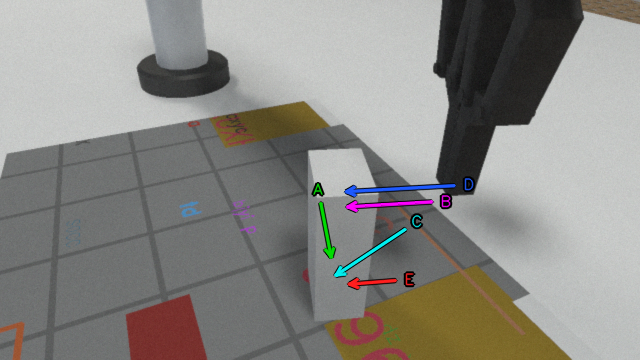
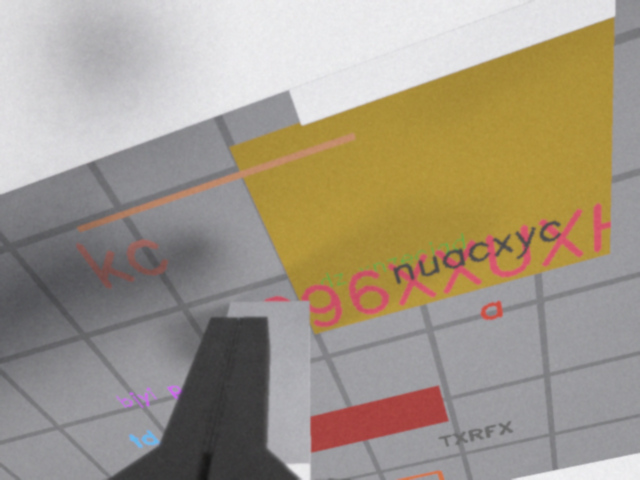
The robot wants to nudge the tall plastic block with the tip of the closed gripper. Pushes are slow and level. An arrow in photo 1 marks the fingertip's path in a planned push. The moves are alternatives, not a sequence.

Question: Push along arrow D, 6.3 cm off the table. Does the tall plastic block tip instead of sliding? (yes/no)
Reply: yes

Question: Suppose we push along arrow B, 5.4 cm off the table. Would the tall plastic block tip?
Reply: Yes.
